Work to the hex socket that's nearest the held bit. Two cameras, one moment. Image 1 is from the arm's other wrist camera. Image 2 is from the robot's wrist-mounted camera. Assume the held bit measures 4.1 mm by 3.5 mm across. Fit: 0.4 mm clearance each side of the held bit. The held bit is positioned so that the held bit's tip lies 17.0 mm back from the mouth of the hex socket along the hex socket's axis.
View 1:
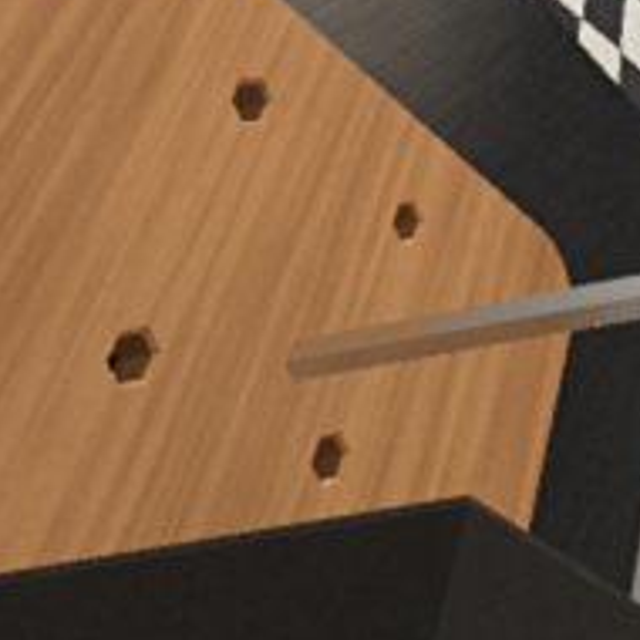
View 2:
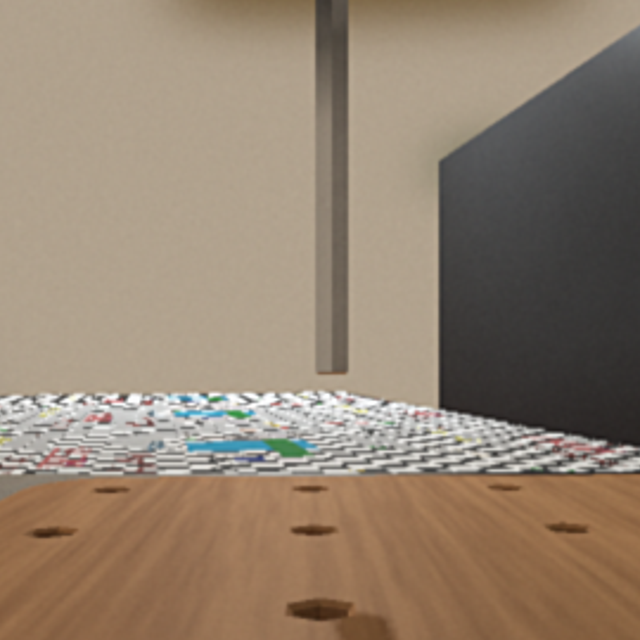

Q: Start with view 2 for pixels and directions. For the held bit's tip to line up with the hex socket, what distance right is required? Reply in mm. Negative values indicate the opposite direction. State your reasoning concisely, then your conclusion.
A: Tip at [331, 373], hex socket at [314, 530]
Gap along the axis ≈ 17.0 mm
Pushed straight in, it lands at [331, 534]
Its miss has a component of 17.8 px right
Scale that way ≈ 9.36 px/mm
Offset = 17.8 / 9.36 = 1.9 mm
Answer: -1.9
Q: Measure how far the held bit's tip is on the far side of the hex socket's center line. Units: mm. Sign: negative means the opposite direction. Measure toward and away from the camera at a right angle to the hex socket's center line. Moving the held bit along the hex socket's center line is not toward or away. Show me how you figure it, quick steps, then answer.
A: View 2: tip at [331, 373], hex socket at [314, 530]
View 1: tip at [299, 360], hex socket at [134, 357]
Let g be the gap along the axis, d the offset away from view 2's camera, and s the offset to the right in view 2
s ≈ 1.9 mm
In view 2 it looks 16.2 mm out along the axis: 0.98 g + 0.2 d = 16.2
In view 1 it looks 3.1 mm across the axis (down is positive): -0.84 d + 0.54 s = 3.1
Solving: g = 17.0 mm, d = -2.5 mm
Answer: -2.5
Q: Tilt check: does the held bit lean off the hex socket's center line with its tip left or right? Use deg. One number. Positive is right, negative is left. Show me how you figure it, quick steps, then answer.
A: Tip at [331, 373]
30 mm back along its center line: [331, 89]
If it were straight, that would be at [331, 89]
The difference has a component of 0.0 px left
At about 9.48 px/mm, that's 0.0 / 9.48 = 0.0 mm
Its tail end leans asin(0.0 / 30) = 0° that way
Answer: 0
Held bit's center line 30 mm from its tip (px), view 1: [601, 304]
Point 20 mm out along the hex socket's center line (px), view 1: [324, 320]
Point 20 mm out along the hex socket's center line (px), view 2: [314, 345]
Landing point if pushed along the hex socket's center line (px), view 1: [137, 390]
